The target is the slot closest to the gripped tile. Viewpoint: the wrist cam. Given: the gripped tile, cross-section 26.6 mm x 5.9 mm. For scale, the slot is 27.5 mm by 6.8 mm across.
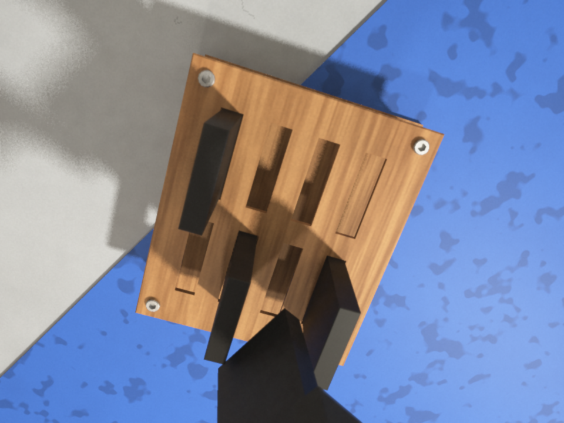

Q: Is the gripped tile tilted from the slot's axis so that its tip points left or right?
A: left
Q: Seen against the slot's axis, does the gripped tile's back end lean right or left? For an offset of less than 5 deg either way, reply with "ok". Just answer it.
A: right
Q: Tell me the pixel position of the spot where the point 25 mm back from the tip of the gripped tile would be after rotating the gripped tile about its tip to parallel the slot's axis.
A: (252, 414)
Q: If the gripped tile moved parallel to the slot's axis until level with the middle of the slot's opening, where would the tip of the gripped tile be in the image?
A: (262, 295)
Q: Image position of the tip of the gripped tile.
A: (258, 343)
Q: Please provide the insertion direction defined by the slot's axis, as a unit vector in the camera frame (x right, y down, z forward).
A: [0.00, -0.33, 0.94]
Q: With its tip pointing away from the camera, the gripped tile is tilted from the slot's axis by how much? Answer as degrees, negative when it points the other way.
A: -1.7
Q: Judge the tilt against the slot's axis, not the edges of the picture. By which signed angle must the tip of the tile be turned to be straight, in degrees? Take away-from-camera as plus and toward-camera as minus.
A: +1.7°
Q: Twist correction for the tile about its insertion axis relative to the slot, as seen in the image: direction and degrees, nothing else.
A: counterclockwise 28.2°
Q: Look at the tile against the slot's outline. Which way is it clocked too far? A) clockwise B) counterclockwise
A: A
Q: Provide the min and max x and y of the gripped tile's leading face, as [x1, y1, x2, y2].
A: [217, 307, 299, 378]
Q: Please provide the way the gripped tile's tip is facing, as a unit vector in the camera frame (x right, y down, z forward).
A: [-0.13, -0.36, 0.92]
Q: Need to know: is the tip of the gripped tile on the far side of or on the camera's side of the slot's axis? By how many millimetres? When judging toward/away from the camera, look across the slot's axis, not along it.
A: far side, 5.5 mm
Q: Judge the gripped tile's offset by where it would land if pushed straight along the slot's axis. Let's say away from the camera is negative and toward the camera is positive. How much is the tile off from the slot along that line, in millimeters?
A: -5.5 mm
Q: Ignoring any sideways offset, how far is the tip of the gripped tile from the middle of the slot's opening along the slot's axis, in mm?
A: 26.1 mm
